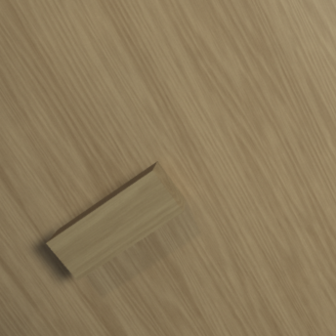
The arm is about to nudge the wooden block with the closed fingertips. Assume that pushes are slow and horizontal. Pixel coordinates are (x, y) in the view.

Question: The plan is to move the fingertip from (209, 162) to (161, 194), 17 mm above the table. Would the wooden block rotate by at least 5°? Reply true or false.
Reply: false
